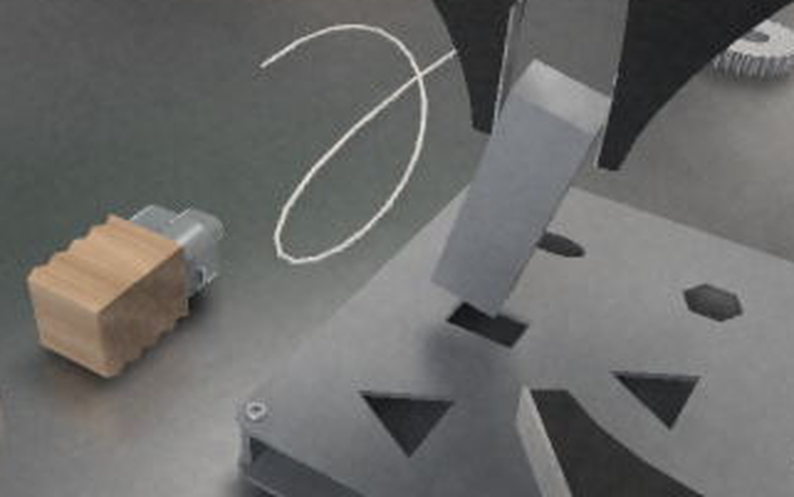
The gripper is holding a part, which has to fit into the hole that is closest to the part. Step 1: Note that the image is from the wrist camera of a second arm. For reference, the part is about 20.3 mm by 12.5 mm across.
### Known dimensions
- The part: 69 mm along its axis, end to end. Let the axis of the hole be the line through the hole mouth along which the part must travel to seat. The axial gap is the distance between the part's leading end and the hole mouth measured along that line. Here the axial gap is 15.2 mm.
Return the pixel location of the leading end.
[472, 284]

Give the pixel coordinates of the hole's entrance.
[487, 320]

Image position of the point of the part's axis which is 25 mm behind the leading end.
[500, 227]

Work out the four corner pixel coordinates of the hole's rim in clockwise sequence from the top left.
[466, 295], [530, 322], [511, 346], [445, 318]

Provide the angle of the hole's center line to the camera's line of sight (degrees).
51

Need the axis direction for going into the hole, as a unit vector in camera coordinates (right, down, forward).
[-0.02, 0.71, 0.71]

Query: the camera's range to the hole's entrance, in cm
28.5 cm

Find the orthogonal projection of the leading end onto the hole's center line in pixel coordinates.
[496, 278]

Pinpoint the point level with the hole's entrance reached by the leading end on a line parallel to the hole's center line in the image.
[464, 326]

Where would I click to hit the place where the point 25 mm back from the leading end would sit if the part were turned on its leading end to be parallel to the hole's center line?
[486, 207]

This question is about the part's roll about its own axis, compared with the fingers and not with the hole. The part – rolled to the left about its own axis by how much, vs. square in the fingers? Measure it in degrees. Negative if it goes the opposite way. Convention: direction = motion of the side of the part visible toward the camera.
1

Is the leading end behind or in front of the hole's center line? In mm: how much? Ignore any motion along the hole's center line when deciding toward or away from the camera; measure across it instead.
4.9 mm in front

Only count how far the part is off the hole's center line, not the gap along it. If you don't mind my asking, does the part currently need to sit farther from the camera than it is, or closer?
farther

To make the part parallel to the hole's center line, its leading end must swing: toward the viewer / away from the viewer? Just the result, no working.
toward

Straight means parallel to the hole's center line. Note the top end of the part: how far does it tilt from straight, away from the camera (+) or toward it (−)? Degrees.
-14°

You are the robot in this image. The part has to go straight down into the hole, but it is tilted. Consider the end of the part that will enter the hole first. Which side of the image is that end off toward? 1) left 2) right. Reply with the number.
1

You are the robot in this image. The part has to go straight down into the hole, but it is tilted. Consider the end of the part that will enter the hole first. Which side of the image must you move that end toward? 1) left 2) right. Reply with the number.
2

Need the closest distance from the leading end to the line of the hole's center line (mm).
8.0
